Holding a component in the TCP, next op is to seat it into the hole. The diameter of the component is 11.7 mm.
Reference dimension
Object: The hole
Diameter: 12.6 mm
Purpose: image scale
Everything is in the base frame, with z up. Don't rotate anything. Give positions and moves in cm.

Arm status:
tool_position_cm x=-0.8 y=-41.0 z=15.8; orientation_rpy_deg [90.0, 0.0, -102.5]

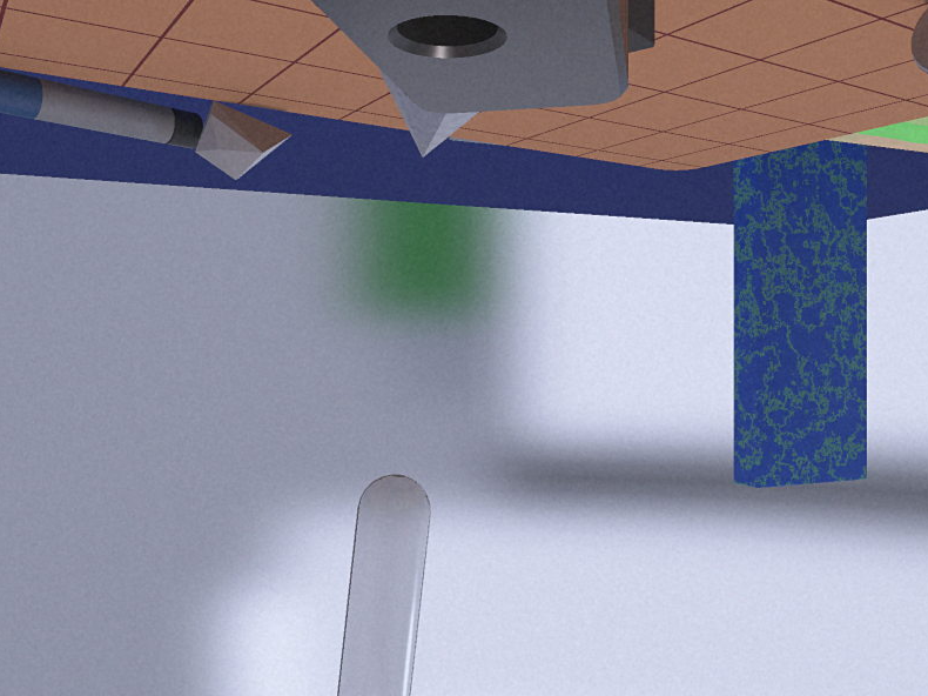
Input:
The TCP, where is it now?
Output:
x=-0.8 y=-41.0 z=15.8
